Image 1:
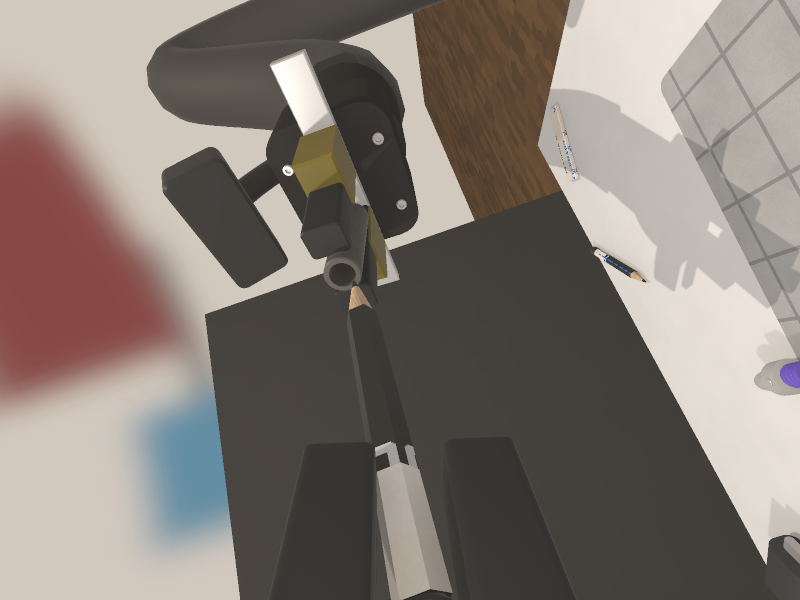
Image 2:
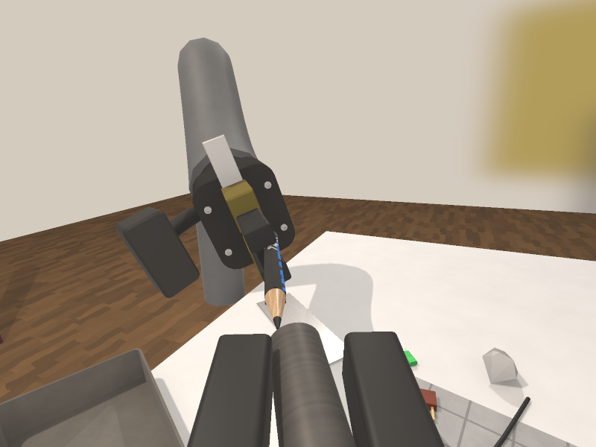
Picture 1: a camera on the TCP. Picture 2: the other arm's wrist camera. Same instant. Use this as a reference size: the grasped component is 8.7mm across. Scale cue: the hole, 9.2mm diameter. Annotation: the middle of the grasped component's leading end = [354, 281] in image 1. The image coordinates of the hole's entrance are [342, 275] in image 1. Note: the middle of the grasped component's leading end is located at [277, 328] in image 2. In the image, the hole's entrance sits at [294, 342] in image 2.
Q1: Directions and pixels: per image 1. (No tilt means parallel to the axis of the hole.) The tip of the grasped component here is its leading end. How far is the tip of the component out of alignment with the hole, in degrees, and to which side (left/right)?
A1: 10 degrees, left
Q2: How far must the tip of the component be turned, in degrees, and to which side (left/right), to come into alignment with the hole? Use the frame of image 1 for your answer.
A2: 10 degrees, right
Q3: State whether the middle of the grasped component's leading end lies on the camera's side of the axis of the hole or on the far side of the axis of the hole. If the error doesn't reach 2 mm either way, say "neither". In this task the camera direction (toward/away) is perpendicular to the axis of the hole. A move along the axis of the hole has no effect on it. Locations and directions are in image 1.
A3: Camera's side
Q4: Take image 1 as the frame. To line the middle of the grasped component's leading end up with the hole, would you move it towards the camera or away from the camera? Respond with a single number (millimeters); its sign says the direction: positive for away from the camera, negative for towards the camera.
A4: 5.6
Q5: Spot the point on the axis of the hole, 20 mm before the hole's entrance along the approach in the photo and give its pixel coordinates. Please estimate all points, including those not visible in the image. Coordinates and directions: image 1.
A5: [335, 308]
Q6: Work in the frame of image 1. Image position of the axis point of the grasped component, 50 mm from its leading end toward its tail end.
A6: [379, 402]
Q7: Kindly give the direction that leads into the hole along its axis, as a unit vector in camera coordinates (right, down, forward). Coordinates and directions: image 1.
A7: [-0.02, -0.55, 0.84]
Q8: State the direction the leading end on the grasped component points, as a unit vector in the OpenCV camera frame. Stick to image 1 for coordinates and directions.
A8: [-0.20, -0.54, 0.82]
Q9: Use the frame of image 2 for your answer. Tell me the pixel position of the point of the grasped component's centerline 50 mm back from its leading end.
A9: [272, 265]
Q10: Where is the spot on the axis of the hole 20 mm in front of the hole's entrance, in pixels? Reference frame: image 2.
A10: [283, 293]
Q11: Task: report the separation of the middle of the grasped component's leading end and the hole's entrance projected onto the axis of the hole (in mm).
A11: 12.4 mm
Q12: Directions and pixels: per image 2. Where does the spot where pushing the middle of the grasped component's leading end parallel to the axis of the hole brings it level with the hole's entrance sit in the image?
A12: [283, 362]
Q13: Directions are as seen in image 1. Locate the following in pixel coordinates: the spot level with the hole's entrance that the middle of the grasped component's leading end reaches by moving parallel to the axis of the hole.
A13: [356, 262]
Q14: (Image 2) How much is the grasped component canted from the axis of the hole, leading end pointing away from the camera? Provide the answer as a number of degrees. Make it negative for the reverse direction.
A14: -10
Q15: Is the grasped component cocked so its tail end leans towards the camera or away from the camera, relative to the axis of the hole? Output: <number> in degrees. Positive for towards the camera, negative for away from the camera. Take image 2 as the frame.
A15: -10
